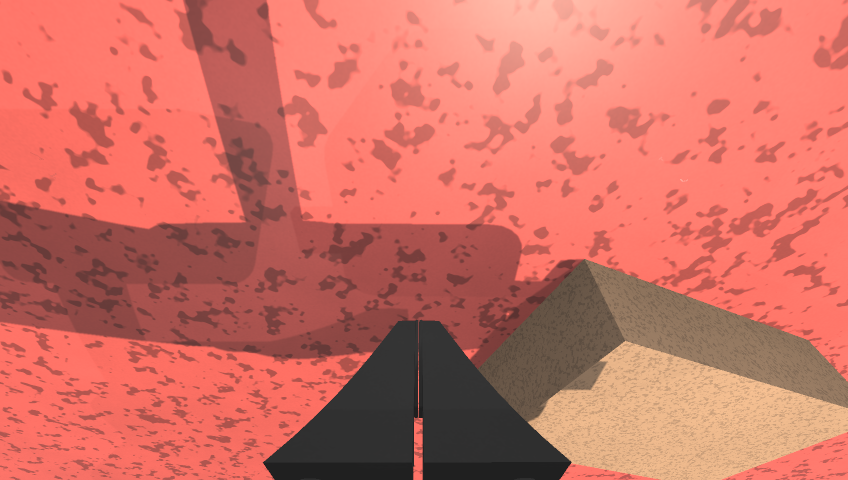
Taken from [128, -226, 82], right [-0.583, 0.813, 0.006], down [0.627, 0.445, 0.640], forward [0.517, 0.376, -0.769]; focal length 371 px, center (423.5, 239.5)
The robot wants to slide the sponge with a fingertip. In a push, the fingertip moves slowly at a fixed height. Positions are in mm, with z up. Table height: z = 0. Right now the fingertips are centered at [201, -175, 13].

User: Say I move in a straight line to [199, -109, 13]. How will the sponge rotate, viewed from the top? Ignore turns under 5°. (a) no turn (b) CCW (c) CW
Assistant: b

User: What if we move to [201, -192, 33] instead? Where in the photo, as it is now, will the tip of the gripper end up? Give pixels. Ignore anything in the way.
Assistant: [359, 367]

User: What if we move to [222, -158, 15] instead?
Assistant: [423, 379]

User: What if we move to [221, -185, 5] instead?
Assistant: [360, 325]

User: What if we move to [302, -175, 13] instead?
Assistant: [285, 443]
